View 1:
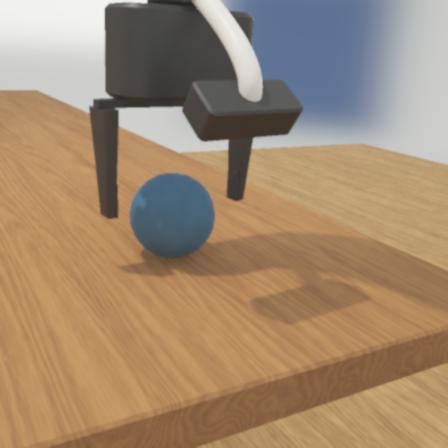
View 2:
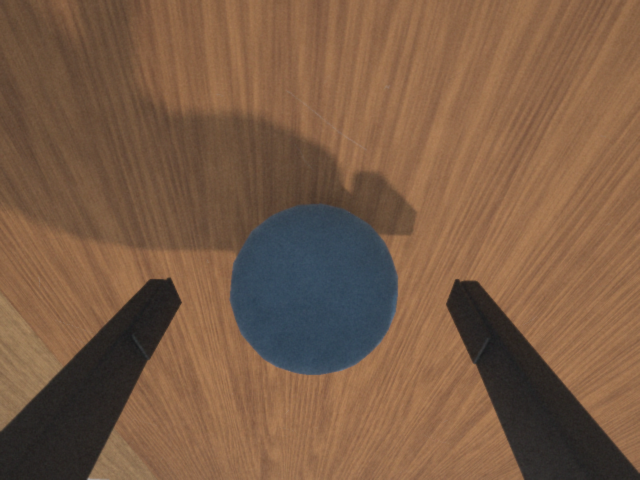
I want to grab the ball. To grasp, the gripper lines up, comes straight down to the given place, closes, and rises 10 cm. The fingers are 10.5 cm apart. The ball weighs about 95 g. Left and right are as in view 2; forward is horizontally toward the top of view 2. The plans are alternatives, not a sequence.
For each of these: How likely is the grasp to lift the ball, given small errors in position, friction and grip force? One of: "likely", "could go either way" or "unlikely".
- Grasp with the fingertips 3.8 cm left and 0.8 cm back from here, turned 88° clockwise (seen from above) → unlikely
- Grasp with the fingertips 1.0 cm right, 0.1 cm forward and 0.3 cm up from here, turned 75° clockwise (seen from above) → could go either way
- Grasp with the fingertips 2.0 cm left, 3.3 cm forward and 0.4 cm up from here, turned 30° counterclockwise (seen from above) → unlikely
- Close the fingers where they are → likely
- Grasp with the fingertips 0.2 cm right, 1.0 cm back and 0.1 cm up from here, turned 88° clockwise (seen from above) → likely
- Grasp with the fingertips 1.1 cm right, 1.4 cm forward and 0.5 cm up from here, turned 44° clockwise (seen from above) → unlikely
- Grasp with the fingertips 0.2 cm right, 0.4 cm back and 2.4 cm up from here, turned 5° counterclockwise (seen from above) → unlikely
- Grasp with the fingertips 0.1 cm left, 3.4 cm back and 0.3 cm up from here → unlikely
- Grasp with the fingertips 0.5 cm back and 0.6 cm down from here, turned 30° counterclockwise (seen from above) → likely
